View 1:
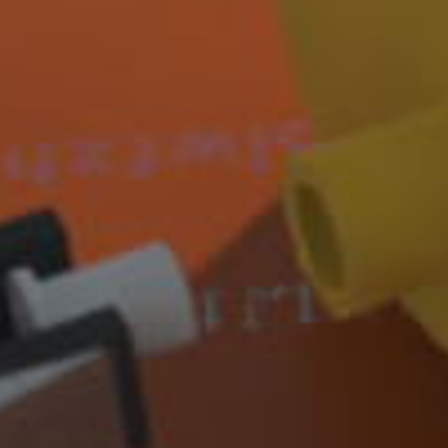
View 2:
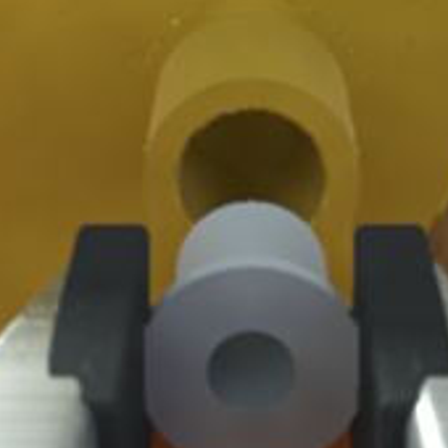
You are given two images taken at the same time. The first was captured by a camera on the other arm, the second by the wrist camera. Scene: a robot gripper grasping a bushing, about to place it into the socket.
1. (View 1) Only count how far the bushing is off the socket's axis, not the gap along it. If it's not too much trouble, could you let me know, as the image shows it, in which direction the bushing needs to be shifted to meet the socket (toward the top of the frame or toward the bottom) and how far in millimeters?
Toward the top of the frame, 0.6 mm
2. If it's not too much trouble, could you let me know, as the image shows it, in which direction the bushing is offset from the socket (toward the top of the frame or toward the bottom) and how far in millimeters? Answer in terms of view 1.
Toward the bottom of the frame, 0.6 mm
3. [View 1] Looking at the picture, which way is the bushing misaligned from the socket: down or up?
Down
